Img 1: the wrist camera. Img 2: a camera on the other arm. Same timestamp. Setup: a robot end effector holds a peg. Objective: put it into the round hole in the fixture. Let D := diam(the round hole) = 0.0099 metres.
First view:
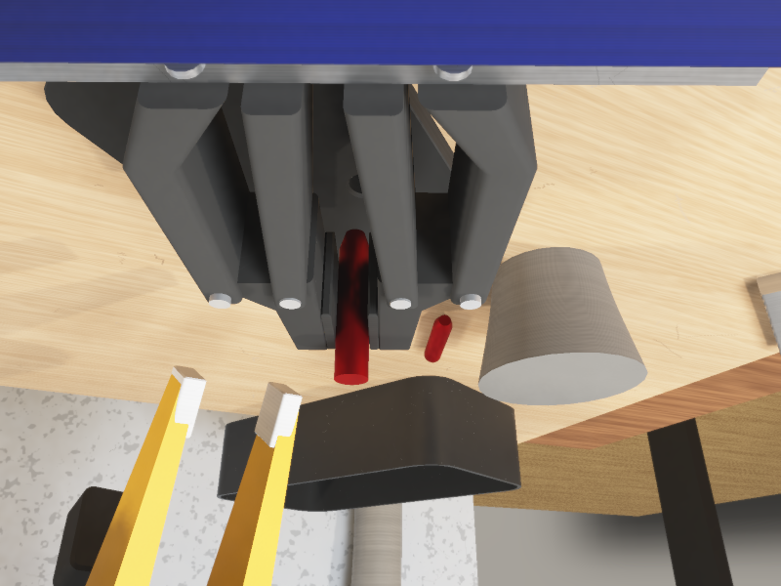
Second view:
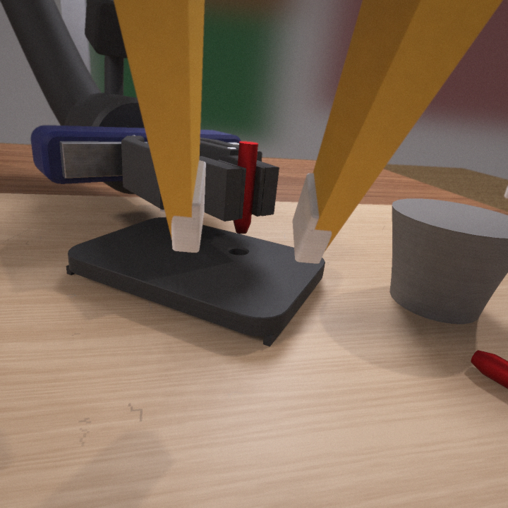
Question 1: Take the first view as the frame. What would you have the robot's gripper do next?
Move the peg 2.8 mm to the right and 5.5 mm nearer to the camera. Then push it straight in.
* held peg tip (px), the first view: [355, 234]
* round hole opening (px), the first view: [366, 186]
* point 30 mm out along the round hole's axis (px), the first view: [364, 279]
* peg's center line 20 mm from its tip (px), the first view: [353, 297]
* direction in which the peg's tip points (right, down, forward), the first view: [0.00, -0.89, 0.45]
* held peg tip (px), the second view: [241, 232]
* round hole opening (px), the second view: [238, 250]
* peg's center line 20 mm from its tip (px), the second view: [244, 192]
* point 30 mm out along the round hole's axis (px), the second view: [242, 194]
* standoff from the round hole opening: 12.6 mm
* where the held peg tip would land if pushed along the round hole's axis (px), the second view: [239, 255]
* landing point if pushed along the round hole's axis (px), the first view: [356, 197]
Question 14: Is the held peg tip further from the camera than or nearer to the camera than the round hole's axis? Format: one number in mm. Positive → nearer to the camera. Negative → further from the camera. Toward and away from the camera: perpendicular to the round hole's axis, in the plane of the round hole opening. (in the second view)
6.2
